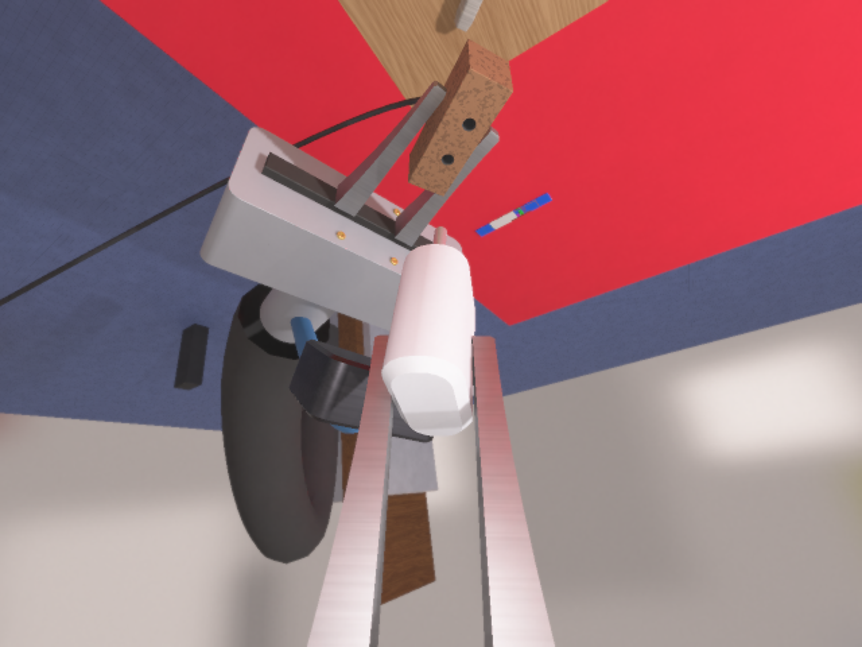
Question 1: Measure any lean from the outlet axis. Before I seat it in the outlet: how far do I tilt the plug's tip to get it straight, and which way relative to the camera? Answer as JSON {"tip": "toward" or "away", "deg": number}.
{"tip": "toward", "deg": 11}
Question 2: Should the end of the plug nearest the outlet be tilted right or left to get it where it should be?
left
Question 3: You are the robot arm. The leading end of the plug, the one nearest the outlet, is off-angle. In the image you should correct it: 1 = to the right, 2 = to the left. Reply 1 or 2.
2
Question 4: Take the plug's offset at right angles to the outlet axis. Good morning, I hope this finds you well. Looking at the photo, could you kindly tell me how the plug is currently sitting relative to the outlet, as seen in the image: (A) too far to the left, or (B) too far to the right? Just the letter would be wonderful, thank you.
A
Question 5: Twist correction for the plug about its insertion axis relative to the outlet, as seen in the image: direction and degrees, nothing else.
clockwise 36°
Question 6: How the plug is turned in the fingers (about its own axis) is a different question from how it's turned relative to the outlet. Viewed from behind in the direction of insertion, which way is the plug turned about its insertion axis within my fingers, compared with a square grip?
Anticlockwise
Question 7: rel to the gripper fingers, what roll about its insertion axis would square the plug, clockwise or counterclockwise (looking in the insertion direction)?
clockwise
